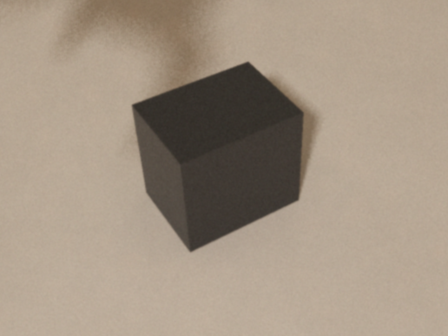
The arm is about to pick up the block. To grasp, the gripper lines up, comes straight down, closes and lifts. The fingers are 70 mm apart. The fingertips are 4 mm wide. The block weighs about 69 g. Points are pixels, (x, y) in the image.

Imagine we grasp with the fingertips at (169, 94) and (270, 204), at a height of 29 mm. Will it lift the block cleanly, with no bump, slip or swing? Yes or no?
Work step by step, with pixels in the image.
Way in: clear.
The fingers overlap it by 15 mm from their tips.
Width at the pads: 35 mm
Once gripped, the pads press on it head-on.
Weight: about 69 g
Center of mass: (219, 155), 2 mm horizontally from the middle of where it's gripped
The pads can hold that.
Answer: Yes
